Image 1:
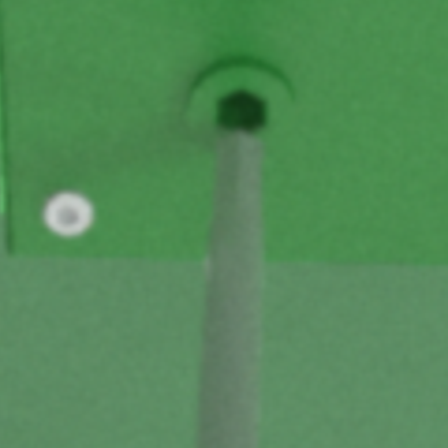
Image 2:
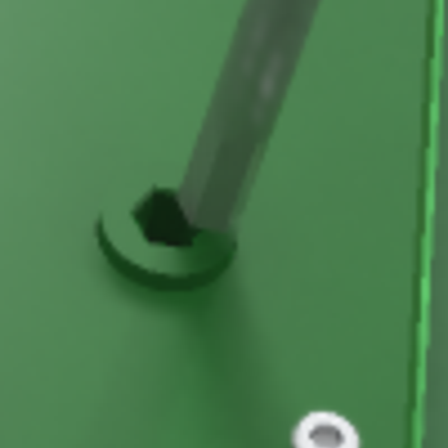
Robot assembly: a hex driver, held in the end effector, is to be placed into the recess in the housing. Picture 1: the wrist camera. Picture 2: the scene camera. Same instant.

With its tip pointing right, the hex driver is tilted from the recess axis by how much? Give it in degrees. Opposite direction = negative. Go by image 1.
2
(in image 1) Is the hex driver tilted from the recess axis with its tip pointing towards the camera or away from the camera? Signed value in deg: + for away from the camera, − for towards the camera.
-5
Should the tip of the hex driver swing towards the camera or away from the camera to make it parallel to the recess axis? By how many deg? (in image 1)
Away, 5°
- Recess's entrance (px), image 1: (241, 114)
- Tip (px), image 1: (239, 149)
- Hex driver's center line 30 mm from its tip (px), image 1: (228, 407)
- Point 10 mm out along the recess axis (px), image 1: (241, 181)
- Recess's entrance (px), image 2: (170, 217)
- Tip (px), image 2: (209, 207)
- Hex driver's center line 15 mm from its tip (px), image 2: (257, 70)
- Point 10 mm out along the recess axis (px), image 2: (188, 122)
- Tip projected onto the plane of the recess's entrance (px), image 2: (205, 223)
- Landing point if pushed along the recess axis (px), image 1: (239, 138)
